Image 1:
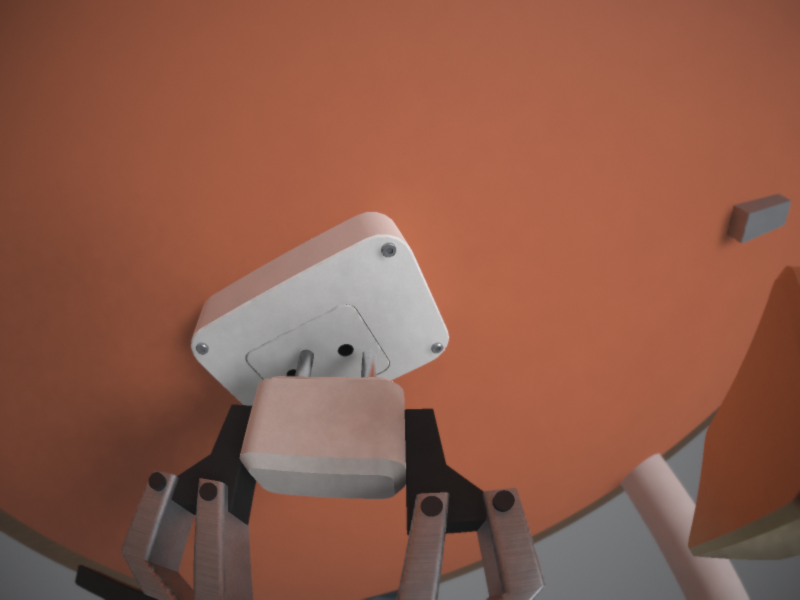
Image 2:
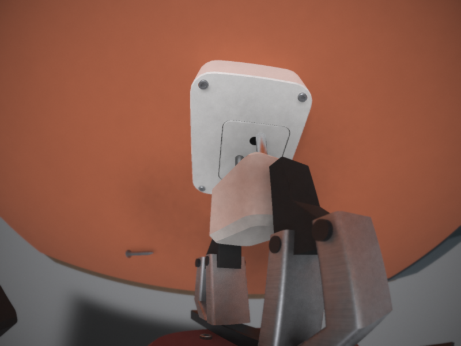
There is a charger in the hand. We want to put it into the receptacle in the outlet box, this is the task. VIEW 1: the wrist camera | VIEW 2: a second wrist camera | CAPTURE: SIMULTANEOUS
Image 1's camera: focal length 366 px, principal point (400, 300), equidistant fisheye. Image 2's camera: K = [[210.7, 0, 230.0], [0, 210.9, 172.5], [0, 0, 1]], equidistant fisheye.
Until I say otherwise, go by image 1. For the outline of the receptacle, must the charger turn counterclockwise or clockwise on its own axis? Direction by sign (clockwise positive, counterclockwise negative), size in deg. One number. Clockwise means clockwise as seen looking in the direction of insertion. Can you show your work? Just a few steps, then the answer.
Across its tip, its midline runs from (300, 353) to (376, 353)
Matched to the receptacle, that would run from (306, 361) to (373, 343)
So it's rolled about 21° clockwise
=> -21
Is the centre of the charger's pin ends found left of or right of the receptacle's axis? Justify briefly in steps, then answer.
Tip at (338, 353), receptacle at (319, 362)
Gap along the axis ≈ 2.7 mm
Pushed straight in, it lands at (337, 347)
Its miss has a component of 19.8 px right
Scale that way ≈ 3.23 px/mm
Offset = 19.8 / 3.23 = 6.1 mm
=> right
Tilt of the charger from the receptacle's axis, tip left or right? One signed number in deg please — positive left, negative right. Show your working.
Tip at (338, 353)
30 mm back along its center line: (327, 444)
If it were straight, that would be at (352, 434)
The difference has a component of 26.5 px left
At about 4.08 px/mm, that's 26.5 / 4.08 = 6.5 mm
Its tail end leans asin(6.5 / 30) = 13° that way, so its tip points right
=> -13
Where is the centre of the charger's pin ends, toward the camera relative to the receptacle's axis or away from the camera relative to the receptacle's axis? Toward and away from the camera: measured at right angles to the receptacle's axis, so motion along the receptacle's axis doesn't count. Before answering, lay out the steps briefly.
Image 1: tip at (338, 353), receptacle at (319, 362)
Image 2: tip at (249, 146), receptacle at (251, 156)
Let g be the gap along the axis, d the offset away from image 1's camera, and s the offset to the right in image 1
s ≈ 6.1 mm
In image 1 it looks -2.3 mm out along the axis: 0.67 g + 0.74 d - 0.03 s = -2.3
In image 2 it looks -0.7 mm across the axis (right is positive): 0.81 d + 0.59 s = -0.7
Solving: g = 2.7 mm, d = -5.3 mm
=> toward
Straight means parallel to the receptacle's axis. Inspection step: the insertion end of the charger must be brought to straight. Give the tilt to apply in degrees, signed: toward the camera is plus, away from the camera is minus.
-8°
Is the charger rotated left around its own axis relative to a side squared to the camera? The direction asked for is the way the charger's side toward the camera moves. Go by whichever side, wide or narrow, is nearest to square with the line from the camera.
yes
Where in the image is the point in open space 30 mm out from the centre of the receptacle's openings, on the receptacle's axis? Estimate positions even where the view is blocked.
(328, 441)
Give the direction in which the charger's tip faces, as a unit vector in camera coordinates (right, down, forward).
[-0.01, -0.66, 0.75]
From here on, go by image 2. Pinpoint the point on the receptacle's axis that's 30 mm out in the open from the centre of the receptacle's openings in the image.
(253, 206)
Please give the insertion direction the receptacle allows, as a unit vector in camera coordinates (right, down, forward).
[0.04, -0.71, 0.70]
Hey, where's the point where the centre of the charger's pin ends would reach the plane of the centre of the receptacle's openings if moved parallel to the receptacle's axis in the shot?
(249, 143)
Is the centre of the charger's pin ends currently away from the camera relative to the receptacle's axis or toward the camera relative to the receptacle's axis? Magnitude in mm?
toward, 8.1 mm
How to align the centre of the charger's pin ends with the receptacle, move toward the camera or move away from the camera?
away
